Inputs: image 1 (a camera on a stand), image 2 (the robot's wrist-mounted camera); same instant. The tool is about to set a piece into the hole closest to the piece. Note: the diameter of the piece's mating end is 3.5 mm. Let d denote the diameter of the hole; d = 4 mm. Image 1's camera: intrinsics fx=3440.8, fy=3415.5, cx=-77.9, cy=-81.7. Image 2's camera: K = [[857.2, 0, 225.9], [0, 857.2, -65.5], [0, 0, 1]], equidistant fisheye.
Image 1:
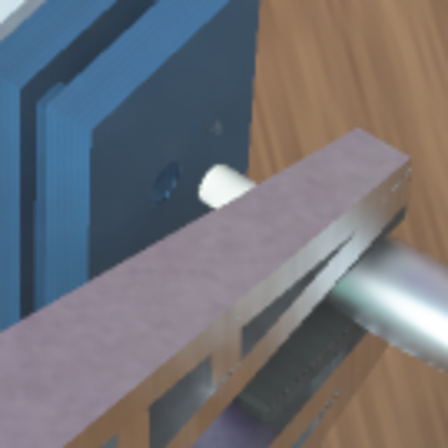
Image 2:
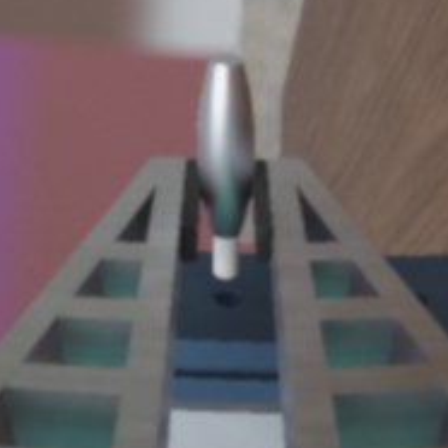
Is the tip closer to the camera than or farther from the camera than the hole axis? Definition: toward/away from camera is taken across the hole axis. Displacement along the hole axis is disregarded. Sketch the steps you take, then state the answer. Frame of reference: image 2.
Image 2: tip at (226, 271), hole at (228, 298)
Image 1: tip at (212, 182), hole at (164, 184)
Let g be the gap along the axis, d the offset away from image 2's camera, and s the offset to the right in image 2
s ≈ -0.5 mm
In image 2 it looks 3.9 mm out along the axis: 0.81 g + 0.59 d = 3.9
In image 1 it looks -2.2 mm across the axis (down is positive): -0.8 d + 0.59 s = -2.2
Solving: g = 3.1 mm, d = 2.4 mm
So: farther

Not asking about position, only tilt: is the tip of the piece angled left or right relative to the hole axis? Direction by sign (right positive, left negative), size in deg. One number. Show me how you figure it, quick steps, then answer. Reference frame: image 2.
Tip at (226, 271)
30 mm back along its center line: (226, 83)
If it were straight, that would be at (238, 81)
The difference has a component of 11.7 px left
At about 7.68 px/mm, that's 11.7 / 7.68 = 1.5 mm
Its back end leans asin(1.5 / 30) = 3° that way, so its tip points right
So: 3

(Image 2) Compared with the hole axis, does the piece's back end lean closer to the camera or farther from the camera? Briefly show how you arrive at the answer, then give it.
Tip at (226, 271)
30 mm back along its center line: (226, 83)
If it were straight, that would be at (238, 81)
The difference has a component of 2.4 px closer to the camera
At about 2.85 px/mm, that's 2.4 / 2.85 = 0.8 mm
Its back end leans asin(0.8 / 30) = 2° that way, so its tip points farther from the camera
So: closer

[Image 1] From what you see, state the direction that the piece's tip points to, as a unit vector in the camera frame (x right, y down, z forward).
[-0.74, -0.43, 0.51]

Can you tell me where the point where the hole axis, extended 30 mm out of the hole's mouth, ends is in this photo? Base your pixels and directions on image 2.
(240, 111)

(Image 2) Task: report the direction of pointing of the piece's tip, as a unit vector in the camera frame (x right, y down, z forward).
[0.00, 0.97, 0.23]

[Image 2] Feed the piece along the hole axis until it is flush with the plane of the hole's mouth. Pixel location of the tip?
(225, 288)

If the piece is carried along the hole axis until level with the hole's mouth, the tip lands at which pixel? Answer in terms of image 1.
(182, 163)
